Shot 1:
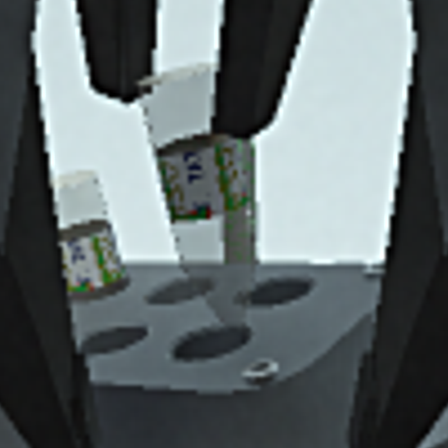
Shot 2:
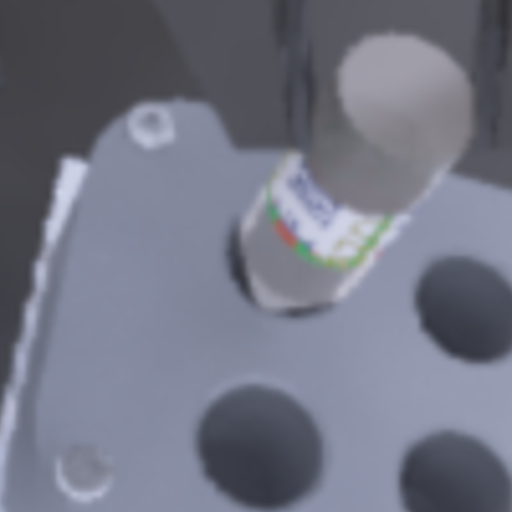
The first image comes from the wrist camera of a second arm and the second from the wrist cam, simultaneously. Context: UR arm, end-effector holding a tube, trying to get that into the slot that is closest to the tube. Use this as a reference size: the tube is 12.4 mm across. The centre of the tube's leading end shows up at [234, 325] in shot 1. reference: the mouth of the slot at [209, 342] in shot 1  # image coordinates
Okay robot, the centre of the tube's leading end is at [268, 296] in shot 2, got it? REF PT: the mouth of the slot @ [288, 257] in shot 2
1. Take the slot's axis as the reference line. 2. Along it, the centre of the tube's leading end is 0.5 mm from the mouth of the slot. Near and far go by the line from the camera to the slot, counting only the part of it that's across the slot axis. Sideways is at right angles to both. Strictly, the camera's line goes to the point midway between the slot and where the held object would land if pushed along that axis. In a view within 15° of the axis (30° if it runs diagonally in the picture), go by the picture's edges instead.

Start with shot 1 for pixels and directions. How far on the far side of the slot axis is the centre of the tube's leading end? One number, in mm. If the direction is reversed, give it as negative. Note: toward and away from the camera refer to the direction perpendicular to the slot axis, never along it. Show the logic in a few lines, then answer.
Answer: Shot 1: tip at [234, 325], slot at [209, 342]
Shot 2: tip at [268, 296], slot at [288, 257]
Let g be the gap along the axis, d the offset away from shot 1's camera, and s the offset to the right in shot 1
s ≈ 4.6 mm
In shot 1 it looks 1.6 mm out along the axis: 0.93 g + 0.36 d - 0.01 s = 1.6
In shot 2 it looks 0.7 mm across the axis (right is positive): 0.88 d - 0.47 s = 0.7
Solving: g = 0.5 mm, d = 3.3 mm
So: 3.3
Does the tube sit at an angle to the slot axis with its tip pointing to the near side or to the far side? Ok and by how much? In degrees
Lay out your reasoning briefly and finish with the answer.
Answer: If it were straight, the tube would be seen about 70° from end-on
It's seen about 70° from end-on
Its rear end leans 70 - 70 = 0°
So: 0°
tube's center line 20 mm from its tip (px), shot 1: [207, 203]
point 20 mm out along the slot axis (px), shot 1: [179, 219]
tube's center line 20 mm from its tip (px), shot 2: [334, 203]
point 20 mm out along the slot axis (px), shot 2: [354, 163]
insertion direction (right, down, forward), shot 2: [-0.37, 0.45, 0.82]
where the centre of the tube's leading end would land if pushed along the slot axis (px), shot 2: [266, 298]
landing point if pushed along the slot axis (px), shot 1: [235, 328]
